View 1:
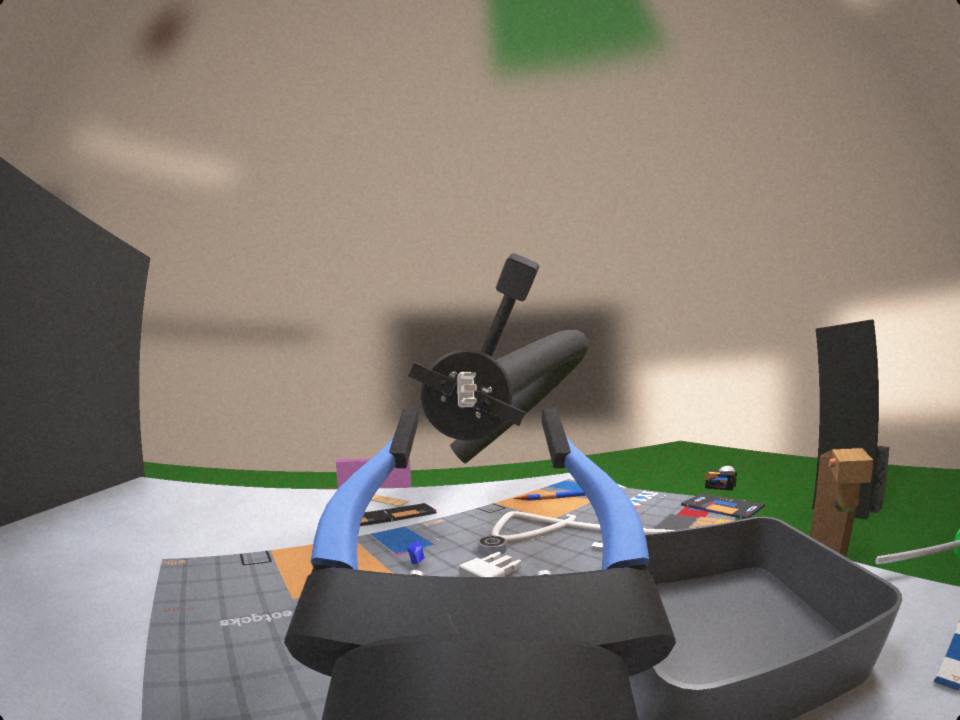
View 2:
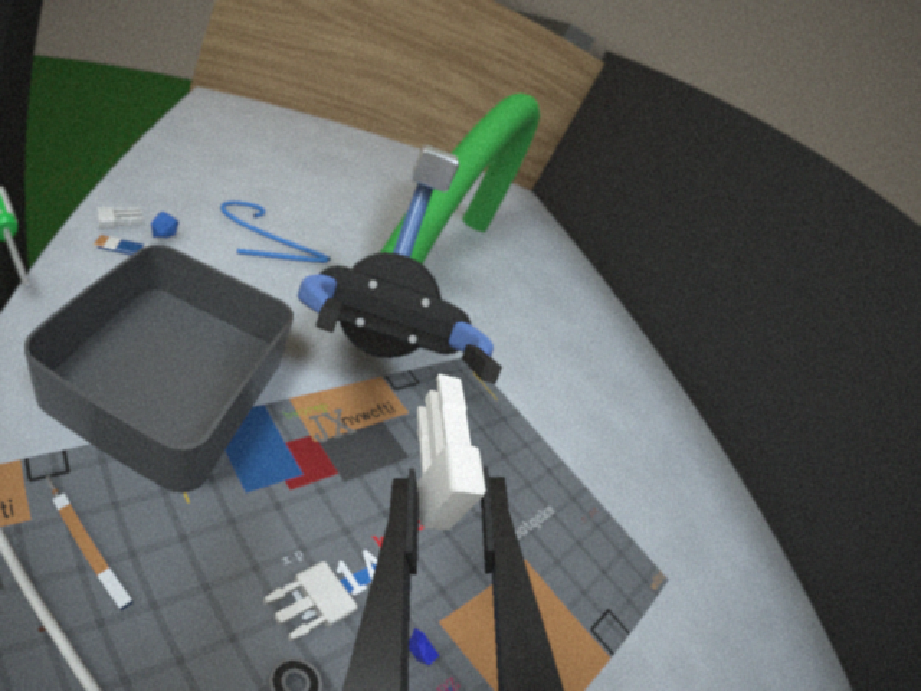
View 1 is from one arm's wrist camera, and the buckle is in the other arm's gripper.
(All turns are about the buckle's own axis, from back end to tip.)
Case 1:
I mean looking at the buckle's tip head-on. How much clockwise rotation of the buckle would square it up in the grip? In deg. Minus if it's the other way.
+26
